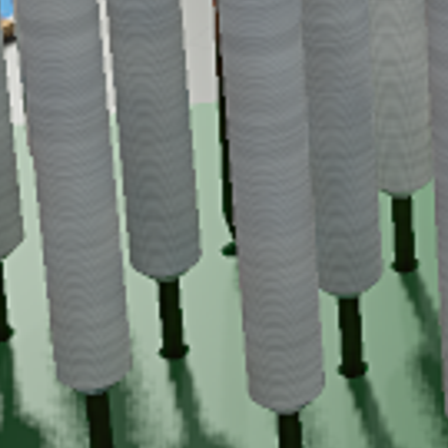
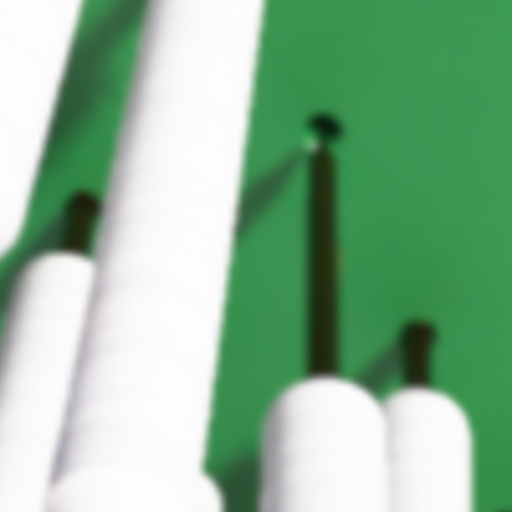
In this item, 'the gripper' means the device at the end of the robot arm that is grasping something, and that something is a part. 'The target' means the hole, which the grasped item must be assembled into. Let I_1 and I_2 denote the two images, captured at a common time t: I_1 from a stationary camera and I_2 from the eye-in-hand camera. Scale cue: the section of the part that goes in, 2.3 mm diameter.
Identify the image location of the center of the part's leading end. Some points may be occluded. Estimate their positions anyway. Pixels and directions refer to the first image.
[235, 241]

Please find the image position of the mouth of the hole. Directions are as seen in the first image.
[236, 249]

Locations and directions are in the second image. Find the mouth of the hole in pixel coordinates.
[322, 132]

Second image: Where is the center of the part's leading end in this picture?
[321, 138]

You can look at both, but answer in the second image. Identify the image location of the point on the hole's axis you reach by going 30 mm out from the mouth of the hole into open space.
[302, 391]

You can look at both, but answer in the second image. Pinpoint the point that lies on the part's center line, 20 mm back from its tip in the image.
[322, 302]

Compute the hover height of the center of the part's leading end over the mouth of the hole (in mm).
1.0 mm

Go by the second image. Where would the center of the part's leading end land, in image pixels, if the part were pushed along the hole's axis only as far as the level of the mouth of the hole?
[322, 131]

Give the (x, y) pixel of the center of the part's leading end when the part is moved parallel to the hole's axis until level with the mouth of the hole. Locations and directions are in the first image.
[235, 249]

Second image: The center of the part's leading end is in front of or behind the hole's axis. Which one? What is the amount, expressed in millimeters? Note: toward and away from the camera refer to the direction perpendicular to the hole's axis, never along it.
in front, 0.1 mm

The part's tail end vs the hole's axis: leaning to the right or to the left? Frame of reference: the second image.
right

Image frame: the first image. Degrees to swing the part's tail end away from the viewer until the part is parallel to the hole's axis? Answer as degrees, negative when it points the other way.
-2.1
